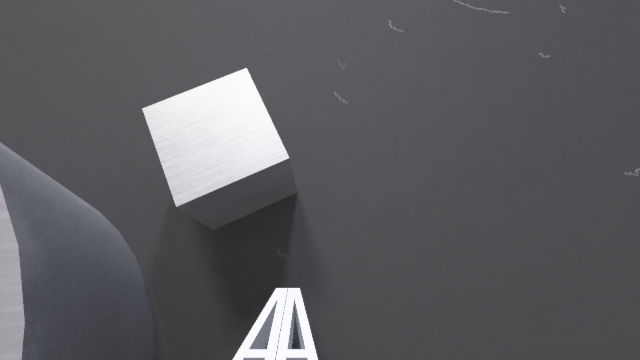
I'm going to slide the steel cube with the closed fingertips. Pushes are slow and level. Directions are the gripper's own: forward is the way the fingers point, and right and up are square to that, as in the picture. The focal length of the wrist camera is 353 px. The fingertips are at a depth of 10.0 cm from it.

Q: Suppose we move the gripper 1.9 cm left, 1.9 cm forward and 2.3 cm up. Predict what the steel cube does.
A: It slides, and turns clockwise by about 15° (seen from above).

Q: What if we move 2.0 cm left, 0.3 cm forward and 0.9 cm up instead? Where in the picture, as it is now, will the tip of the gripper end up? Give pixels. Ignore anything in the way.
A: [216, 260]

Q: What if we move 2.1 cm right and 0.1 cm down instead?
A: [362, 297]

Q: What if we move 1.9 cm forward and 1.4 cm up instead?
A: [292, 218]

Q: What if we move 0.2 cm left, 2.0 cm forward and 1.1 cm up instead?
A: [287, 227]

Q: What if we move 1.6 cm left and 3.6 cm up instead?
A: [219, 176]
